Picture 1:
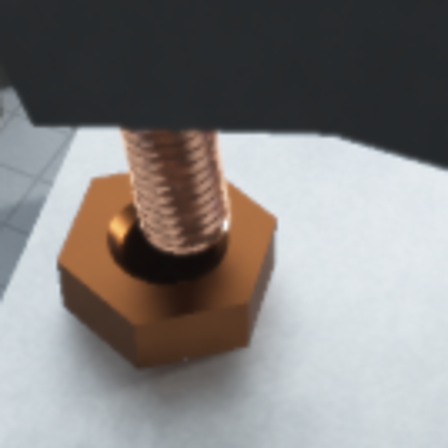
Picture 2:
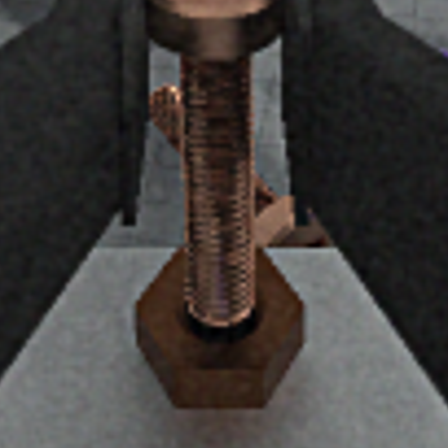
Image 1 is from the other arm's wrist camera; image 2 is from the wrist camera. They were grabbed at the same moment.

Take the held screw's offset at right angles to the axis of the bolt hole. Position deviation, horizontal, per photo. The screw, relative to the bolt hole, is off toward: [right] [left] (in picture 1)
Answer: Right

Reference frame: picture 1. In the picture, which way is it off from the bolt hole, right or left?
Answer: right

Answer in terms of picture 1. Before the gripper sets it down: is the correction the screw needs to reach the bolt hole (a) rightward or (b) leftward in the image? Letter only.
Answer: b

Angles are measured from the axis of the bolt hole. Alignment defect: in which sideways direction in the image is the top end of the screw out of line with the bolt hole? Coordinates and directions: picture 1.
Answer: Left

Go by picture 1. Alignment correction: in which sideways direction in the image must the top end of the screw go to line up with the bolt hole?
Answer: Right

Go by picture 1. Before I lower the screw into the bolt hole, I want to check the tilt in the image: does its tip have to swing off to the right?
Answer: No
